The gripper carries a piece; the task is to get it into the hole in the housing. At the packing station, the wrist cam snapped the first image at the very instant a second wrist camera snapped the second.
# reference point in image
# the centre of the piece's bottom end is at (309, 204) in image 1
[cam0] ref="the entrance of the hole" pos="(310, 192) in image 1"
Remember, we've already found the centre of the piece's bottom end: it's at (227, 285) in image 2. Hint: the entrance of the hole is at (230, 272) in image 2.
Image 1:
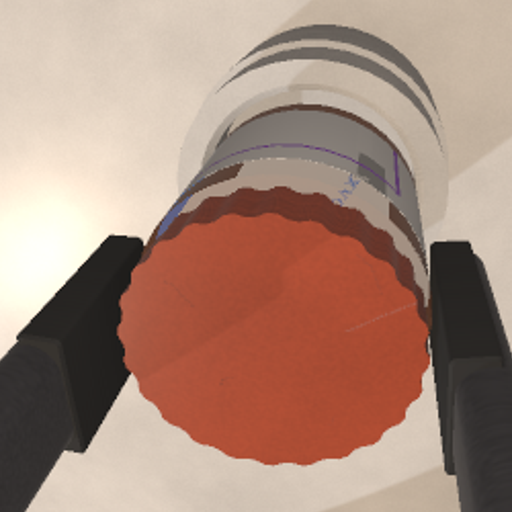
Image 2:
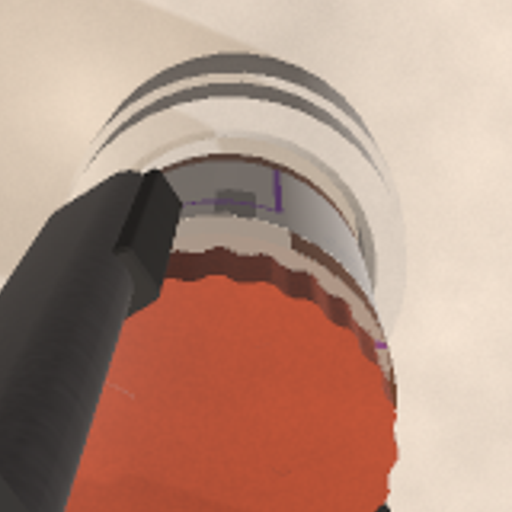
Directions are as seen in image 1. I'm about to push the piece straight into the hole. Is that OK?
Yes. It's lined up and straight, so slide it straight in.
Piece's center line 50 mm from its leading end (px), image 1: (283, 300)
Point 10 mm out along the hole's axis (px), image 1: (306, 206)
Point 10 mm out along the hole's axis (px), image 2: (229, 289)
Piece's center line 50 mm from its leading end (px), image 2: (217, 394)
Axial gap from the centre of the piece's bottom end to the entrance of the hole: 8.9 mm
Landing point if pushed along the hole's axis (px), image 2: (228, 270)
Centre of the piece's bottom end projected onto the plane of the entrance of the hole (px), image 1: (312, 191)
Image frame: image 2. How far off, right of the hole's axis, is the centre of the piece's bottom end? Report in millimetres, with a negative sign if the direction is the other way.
-0.5
